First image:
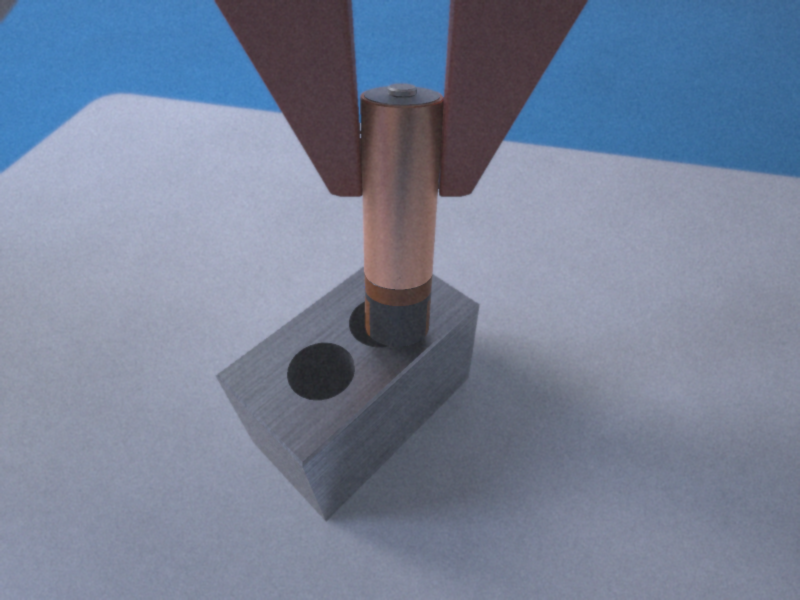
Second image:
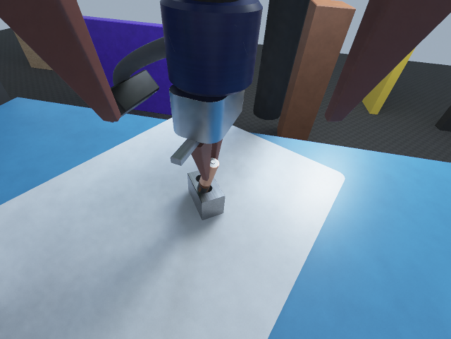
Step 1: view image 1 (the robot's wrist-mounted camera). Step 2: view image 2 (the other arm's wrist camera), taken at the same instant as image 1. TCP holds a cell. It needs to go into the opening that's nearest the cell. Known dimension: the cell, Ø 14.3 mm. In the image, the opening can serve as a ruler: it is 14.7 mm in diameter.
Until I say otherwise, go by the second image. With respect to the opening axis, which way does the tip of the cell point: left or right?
left
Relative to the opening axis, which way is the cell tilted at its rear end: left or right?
right
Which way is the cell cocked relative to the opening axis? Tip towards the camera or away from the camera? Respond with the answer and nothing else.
away
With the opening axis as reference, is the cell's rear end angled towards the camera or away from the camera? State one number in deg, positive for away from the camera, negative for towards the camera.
-9
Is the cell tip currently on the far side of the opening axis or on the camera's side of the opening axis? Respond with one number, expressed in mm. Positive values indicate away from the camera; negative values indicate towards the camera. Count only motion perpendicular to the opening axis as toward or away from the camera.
-2.3
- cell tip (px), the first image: [397, 327]
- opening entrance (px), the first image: [380, 321]
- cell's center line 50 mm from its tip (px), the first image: [402, 94]
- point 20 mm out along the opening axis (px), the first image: [375, 260]
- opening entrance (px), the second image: [206, 188]
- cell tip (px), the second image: [202, 188]
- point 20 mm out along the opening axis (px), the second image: [206, 176]
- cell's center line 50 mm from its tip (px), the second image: [212, 162]
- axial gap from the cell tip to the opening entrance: 1.8 mm
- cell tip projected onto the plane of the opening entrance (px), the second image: [202, 189]
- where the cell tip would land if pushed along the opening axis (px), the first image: [397, 332]
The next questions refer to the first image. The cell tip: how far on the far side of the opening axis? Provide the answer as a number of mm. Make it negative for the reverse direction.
-3.4
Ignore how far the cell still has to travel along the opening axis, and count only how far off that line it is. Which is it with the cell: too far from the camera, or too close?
Too close to the camera, 3.4 mm.
